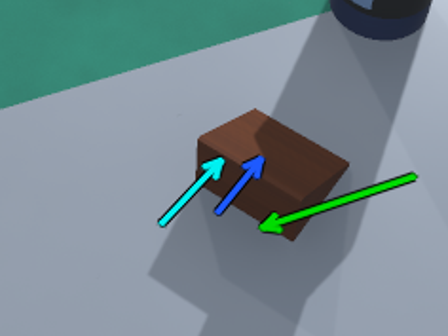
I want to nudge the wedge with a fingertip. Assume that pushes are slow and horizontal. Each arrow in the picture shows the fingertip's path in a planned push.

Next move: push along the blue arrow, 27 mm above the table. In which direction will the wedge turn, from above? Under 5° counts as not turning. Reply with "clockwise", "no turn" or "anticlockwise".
no turn

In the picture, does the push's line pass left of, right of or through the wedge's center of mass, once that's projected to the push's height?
Through it

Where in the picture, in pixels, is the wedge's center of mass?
(266, 170)

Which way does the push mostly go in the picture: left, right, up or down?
up

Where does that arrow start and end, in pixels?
From (218, 211) to (260, 159)
